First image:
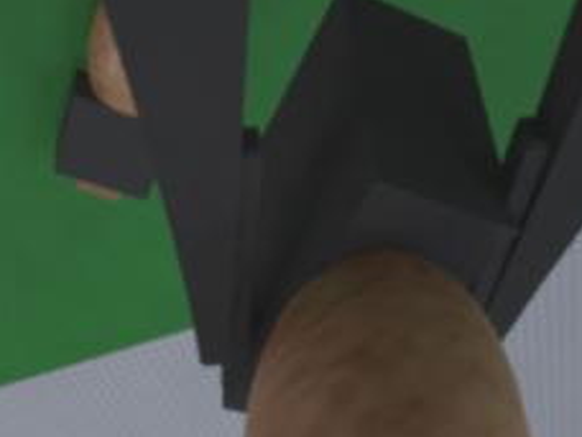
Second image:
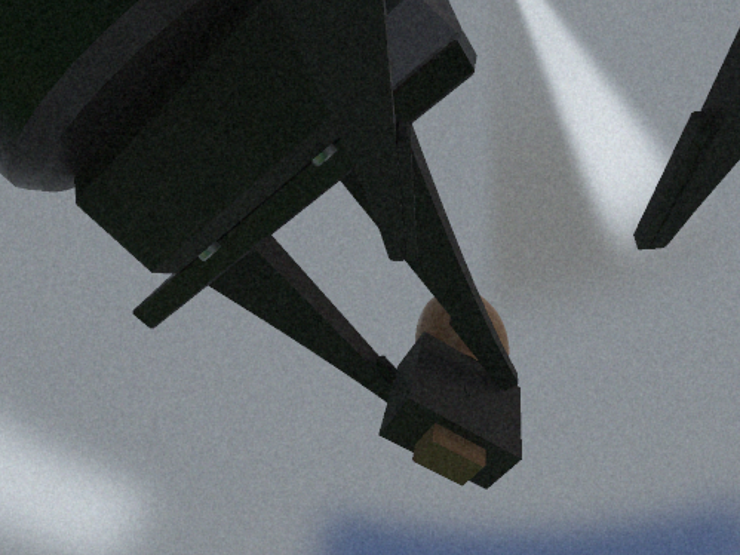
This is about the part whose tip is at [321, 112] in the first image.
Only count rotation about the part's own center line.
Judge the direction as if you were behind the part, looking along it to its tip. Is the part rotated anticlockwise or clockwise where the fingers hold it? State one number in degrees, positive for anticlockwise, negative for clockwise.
-22
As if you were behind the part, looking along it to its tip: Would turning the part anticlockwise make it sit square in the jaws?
Yes
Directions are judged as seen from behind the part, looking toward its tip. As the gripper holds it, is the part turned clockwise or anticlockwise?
Clockwise
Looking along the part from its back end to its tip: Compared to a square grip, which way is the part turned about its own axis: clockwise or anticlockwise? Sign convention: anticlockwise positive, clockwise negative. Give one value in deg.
-22
